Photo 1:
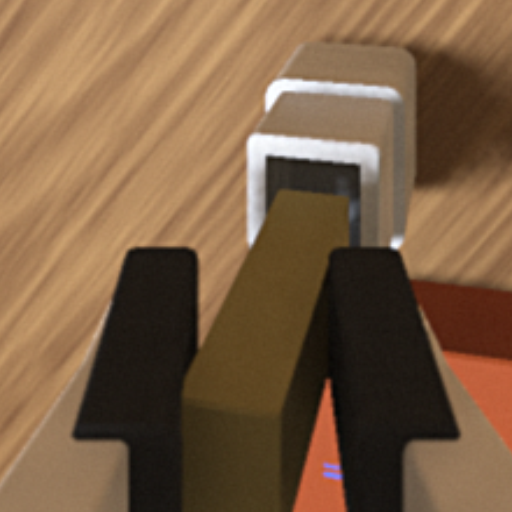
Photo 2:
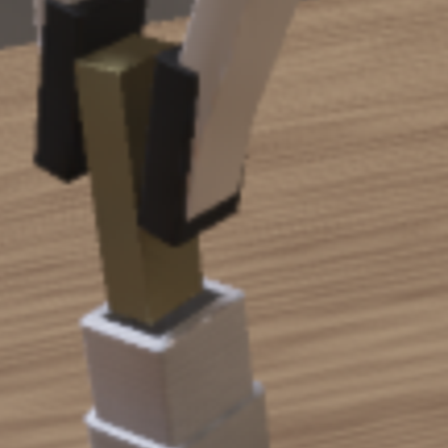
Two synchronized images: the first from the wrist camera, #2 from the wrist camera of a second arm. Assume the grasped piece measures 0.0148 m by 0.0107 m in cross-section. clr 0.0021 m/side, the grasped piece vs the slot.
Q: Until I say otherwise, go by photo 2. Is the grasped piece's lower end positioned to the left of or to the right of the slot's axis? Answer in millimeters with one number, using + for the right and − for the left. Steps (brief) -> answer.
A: Leading end at [156, 301], slot at [162, 305]
Gap along the axis ≈ 2.1 mm
Pushed straight in, it lands at [157, 311]
Its miss has a component of 5.1 px to the left
Scale that way ≈ 5.37 px/mm
Offset = 5.1 / 5.37 = 0.9 mm
Answer: -0.9

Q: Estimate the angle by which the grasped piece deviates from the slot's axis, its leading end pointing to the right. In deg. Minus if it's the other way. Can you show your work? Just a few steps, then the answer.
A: Leading end at [156, 301]
30 mm back along its center line: [137, 151]
If it were straight, that would be at [137, 151]
The difference has a component of 0.0 px to the right
At about 5.66 px/mm, that's 0.0 / 5.66 = 0.0 mm
Its back end leans asin(0.0 / 30) = 0° that way
Answer: 0

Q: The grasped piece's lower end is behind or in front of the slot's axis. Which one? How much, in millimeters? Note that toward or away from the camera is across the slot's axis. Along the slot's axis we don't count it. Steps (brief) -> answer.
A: Photo 2: leading end at [156, 301], slot at [162, 305]
Photo 1: leading end at [314, 239], slot at [312, 220]
Let g be the gap along the axis, d the offset away from photo 2's camera, and s the offset to the right in photo 2
s ≈ -0.9 mm
In photo 2 it looks 1.0 mm out along the axis: 0.88 g + 0.48 d = 1.0
In photo 1 it looks 1.3 mm across the axis (right is positive): -0.91 d + 0.4 s = 1.3
Solving: g = 2.1 mm, d = -1.8 mm
Answer: in front, 1.8 mm

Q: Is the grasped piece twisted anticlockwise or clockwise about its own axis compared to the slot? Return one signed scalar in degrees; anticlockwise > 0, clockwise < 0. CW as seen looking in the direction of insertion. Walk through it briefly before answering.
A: Across its leading end, its midline runs from [129, 318] to [182, 284]
Matched to the slot, that would run from [129, 318] to [182, 284]
So it's rolled about 0°
Answer: 0

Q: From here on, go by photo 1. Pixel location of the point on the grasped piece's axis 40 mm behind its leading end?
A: [248, 420]

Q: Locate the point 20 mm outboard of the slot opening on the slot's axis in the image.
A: [285, 290]

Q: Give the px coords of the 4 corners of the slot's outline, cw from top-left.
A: [265, 154], [361, 163], [361, 287], [266, 274]

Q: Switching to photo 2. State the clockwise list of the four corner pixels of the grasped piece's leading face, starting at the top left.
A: [108, 311], [161, 277], [204, 291], [151, 326]

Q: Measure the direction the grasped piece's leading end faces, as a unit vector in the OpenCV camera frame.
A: [0.03, 0.86, 0.52]

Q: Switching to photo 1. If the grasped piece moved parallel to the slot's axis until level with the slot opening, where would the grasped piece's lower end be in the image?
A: [317, 233]

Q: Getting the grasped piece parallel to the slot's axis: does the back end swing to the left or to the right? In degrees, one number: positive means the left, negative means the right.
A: 0
